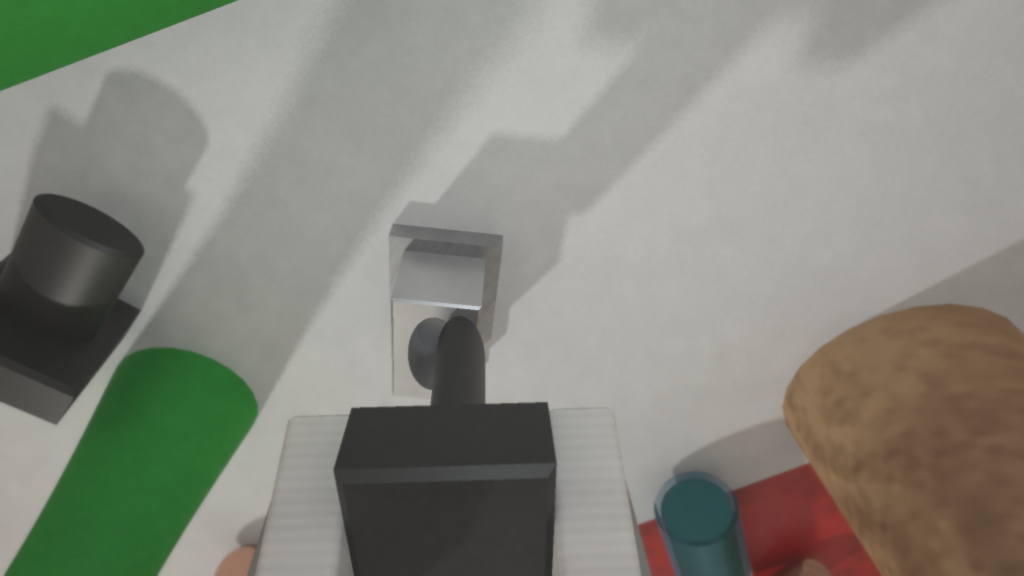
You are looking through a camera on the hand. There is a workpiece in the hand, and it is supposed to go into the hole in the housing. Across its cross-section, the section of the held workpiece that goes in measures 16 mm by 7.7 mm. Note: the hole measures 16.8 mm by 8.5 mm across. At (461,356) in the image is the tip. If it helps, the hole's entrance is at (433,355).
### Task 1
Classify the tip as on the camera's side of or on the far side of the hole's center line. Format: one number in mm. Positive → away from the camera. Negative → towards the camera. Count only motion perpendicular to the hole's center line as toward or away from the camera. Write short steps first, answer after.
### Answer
Tip at (461,356), hole at (433,355)
Gap along the axis ≈ 1.4 mm
Pushed straight in, it lands at (462,350)
Its miss has a component of 9.0 px towards the camera
Scale that way ≈ 4.38 px/mm
Offset = 9.0 / 4.38 = 2.1 mm
Answer: -2.1

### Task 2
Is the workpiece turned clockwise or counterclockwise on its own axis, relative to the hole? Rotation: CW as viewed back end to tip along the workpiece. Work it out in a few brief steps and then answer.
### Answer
Across its tip, its midline runs from (441,356) to (480,355)
Matched to the hole, that would run from (441,355) to (480,357)
So it's rolled about 7° counterclockwise
Answer: Counterclockwise

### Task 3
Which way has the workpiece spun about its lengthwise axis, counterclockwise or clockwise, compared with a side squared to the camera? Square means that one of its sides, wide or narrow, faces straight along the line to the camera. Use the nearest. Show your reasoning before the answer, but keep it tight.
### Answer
Across its tip, its midline runs from (441,356) to (480,355)
Square to the camera, that would run from (441,355) to (480,357)
So it's rolled about 5° counterclockwise
Answer: Counterclockwise

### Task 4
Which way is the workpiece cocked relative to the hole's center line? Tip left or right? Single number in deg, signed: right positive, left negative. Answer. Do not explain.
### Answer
-2

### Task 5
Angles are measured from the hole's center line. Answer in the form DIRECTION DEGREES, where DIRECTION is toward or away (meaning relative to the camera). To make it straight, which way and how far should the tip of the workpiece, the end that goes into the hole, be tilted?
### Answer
toward 10

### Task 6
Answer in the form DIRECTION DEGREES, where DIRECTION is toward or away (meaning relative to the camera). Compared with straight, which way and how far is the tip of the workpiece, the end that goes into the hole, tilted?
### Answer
away 10

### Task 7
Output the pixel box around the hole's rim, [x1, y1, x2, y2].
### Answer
[407, 317, 459, 390]

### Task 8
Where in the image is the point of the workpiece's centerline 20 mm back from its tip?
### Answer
(456,443)

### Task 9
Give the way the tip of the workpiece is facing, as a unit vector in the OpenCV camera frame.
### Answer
[-0.03, -0.48, 0.88]

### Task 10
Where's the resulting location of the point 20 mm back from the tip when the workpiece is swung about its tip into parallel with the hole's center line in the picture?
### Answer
(448,460)

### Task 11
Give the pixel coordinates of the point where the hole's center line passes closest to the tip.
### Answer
(432,361)
